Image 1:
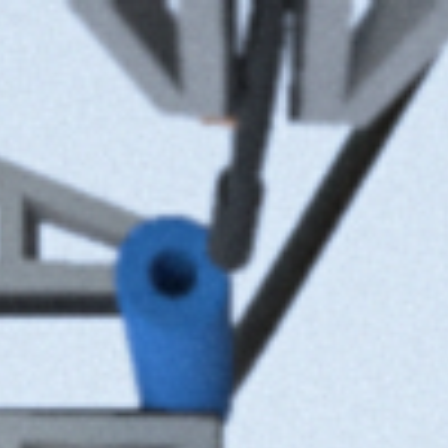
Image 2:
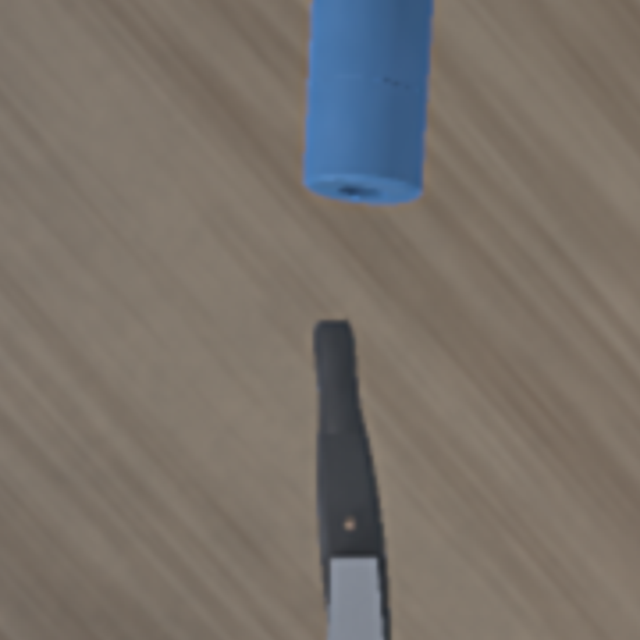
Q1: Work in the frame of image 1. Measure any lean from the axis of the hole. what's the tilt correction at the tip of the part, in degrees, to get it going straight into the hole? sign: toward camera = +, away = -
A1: -7.9°
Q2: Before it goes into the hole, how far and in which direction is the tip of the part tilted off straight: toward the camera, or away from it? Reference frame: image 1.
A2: 7.9° toward the camera
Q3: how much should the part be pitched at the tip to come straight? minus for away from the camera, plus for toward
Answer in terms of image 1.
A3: -7.9°
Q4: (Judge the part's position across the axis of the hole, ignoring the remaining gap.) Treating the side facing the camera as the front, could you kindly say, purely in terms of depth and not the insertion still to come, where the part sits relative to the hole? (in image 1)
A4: In front of it
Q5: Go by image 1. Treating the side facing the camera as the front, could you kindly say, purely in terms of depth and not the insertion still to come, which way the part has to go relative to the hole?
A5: Toward the back
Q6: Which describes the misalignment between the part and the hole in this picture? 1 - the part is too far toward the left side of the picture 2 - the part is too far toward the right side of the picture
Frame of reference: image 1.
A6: 2
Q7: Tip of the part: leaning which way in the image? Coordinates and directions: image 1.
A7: Left
